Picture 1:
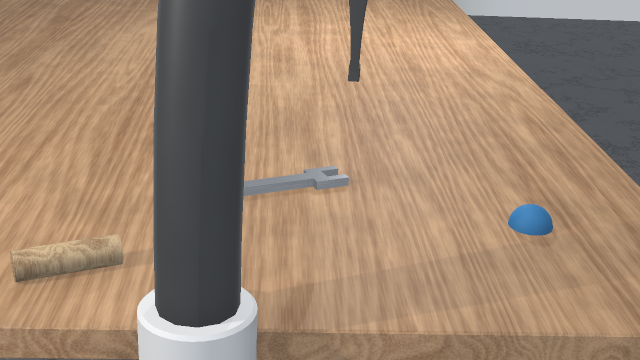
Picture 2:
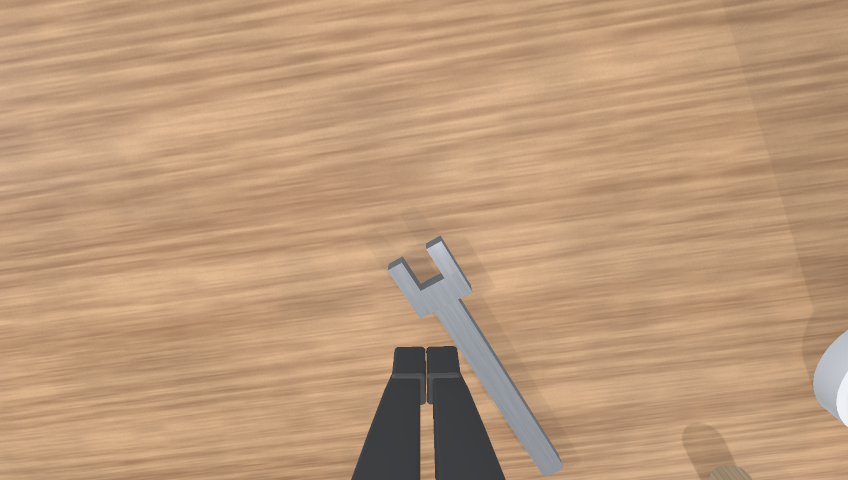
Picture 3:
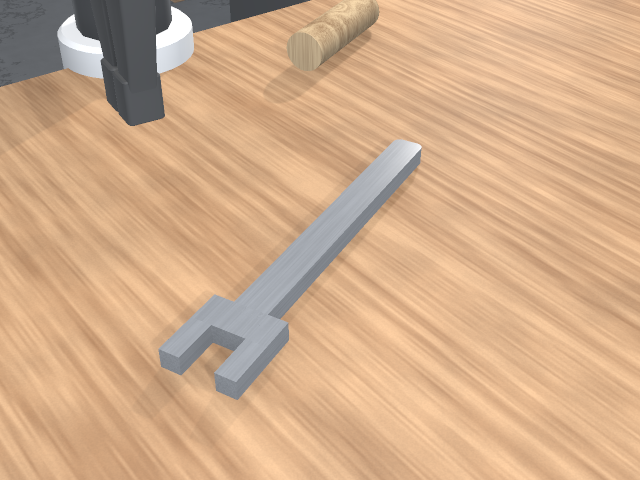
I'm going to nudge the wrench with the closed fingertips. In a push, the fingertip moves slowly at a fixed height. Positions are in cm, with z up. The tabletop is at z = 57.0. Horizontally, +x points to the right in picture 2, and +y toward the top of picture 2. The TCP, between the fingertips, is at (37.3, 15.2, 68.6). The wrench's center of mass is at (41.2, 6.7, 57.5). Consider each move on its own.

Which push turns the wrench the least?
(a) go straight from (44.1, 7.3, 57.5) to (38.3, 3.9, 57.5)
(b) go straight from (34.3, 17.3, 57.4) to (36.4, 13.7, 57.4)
(b)
